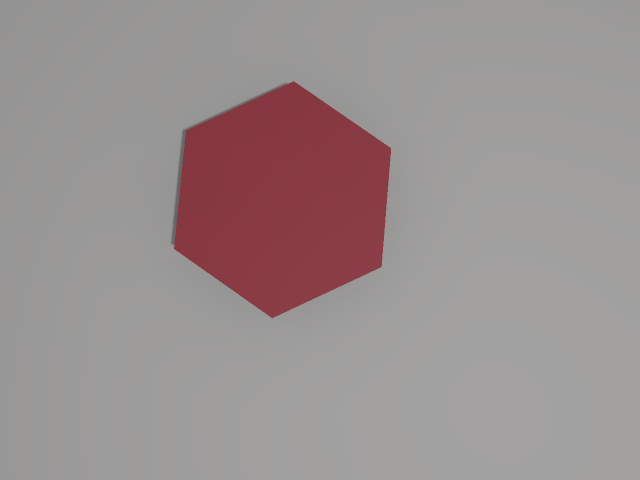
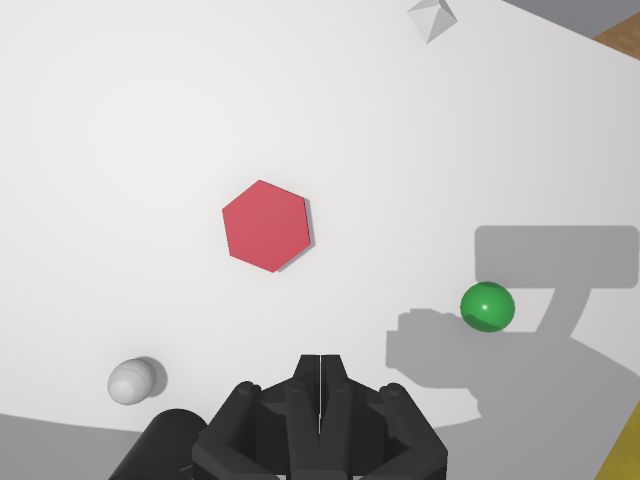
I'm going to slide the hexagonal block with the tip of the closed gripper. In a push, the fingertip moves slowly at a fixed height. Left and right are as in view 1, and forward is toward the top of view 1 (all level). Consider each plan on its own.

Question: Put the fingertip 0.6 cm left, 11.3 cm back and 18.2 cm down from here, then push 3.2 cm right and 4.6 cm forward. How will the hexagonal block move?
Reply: It slides along with almost no turn.

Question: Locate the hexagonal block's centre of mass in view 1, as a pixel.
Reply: (284, 200)

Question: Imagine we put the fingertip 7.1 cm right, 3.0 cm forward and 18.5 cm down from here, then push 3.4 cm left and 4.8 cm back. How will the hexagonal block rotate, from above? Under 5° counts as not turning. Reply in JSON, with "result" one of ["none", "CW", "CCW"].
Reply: {"result": "CCW"}

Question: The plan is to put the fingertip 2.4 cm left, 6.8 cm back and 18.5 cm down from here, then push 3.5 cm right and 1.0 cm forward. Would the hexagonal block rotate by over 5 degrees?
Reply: No.

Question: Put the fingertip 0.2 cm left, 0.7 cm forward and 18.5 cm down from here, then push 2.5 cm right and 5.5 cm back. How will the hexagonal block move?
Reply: It slides, and turns counterclockwise by about 25° (seen from above).

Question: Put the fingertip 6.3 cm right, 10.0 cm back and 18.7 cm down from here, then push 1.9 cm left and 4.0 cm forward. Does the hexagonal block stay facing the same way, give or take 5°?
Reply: Yes.

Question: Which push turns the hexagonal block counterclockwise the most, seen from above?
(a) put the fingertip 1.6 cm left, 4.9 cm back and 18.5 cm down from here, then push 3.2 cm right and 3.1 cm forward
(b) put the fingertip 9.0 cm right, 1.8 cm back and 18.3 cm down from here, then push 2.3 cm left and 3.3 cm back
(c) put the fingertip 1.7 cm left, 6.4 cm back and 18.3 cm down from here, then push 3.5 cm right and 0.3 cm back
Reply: (c)
